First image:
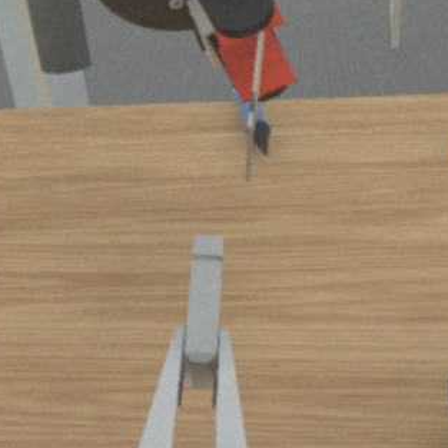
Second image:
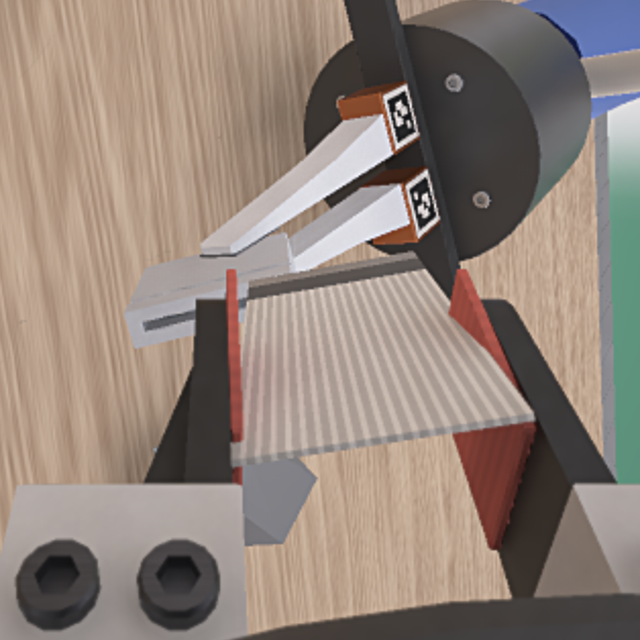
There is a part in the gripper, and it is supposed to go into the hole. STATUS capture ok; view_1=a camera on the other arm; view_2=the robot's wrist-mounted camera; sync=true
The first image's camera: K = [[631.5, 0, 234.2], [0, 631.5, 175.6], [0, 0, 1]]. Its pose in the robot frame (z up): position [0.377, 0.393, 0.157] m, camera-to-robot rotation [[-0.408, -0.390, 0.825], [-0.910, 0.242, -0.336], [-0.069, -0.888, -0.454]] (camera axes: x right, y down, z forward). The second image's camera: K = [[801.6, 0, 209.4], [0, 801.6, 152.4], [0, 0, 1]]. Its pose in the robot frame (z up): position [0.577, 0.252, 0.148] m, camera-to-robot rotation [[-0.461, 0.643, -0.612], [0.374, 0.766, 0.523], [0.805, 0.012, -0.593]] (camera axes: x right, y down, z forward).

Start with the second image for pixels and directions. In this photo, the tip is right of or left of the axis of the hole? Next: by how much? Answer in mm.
20 mm right
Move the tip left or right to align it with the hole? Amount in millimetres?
20 mm left
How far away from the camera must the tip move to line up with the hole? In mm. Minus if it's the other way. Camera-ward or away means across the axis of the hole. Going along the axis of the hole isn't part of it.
14
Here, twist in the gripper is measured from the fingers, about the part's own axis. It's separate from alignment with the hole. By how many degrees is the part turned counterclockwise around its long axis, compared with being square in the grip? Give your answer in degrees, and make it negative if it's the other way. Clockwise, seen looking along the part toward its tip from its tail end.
12
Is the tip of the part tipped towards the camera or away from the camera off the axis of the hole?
away
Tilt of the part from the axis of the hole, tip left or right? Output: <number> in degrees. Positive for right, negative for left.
1
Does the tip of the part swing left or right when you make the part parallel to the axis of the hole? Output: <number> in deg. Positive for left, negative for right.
1
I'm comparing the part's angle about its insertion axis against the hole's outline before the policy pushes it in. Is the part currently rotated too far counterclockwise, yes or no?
No.
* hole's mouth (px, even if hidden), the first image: (207, 260)
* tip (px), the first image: (248, 155)
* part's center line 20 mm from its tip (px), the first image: (255, 91)
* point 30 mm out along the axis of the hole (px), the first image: (214, 162)
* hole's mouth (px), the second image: (211, 311)
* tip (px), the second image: (331, 269)
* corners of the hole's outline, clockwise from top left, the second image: (141, 323), (279, 289), (282, 298), (144, 332)
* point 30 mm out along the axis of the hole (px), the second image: (197, 385)
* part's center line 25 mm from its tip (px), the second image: (345, 320)
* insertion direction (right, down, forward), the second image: [0.07, -0.16, 0.99]
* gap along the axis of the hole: 19 mm
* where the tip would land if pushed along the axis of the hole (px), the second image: (322, 236)
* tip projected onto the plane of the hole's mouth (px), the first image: (245, 225)
